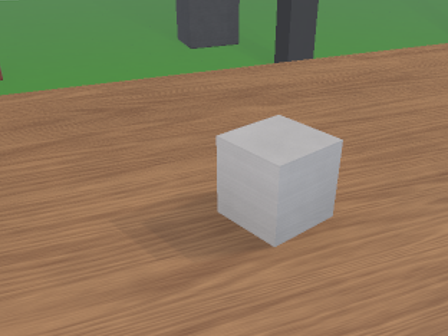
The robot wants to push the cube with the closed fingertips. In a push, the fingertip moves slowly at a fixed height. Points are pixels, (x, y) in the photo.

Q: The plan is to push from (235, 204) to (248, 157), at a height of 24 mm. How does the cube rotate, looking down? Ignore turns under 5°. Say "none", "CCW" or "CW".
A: CW
